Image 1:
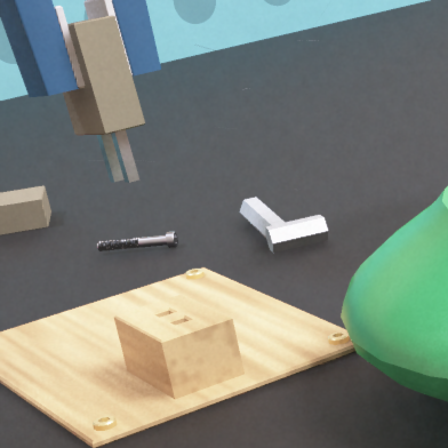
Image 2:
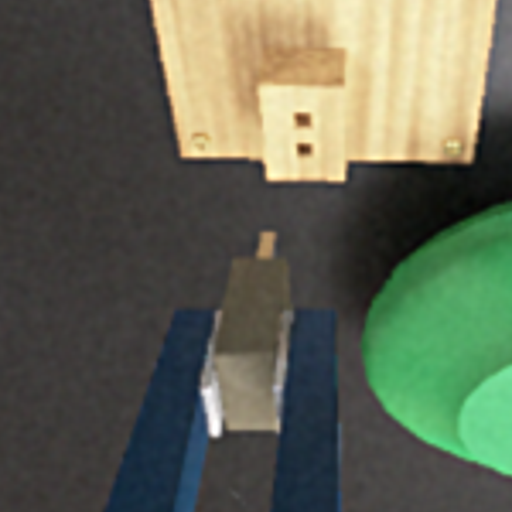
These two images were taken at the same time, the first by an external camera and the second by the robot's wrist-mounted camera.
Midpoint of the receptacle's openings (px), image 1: (172, 316)
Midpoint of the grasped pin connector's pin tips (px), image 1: (124, 180)
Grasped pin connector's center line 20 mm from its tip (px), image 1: (97, 88)
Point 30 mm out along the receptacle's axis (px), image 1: (142, 188)
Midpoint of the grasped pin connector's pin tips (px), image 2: (270, 254)
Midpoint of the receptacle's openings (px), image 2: (303, 136)
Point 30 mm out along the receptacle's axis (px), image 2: (292, 238)
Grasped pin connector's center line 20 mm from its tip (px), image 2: (258, 330)
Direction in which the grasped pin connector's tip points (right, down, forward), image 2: [0.00, -0.62, 0.78]
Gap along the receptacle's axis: 33 mm
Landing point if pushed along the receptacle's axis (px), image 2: (285, 140)
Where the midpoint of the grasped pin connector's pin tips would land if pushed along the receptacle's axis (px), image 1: (158, 322)
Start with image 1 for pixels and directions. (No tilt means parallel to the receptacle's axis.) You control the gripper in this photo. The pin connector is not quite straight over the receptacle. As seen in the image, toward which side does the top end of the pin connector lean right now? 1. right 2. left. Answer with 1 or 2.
2
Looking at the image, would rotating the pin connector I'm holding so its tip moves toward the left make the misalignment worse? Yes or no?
No
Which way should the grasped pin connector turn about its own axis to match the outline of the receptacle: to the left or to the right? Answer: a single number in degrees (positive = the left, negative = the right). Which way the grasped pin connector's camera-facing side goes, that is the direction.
1
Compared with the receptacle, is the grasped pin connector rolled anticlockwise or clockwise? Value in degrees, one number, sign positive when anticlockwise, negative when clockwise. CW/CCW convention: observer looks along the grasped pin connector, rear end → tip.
1
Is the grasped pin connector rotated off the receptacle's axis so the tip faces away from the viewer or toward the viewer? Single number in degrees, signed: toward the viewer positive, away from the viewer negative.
8
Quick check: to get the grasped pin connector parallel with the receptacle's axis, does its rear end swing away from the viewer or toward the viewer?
Toward
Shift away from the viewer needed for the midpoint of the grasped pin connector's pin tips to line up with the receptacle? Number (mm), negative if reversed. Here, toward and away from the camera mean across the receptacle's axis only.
3
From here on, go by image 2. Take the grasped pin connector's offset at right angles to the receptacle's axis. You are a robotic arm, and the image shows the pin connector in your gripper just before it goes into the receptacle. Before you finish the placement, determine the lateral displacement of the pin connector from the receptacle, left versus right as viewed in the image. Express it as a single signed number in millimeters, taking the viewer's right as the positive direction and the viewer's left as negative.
-4 mm
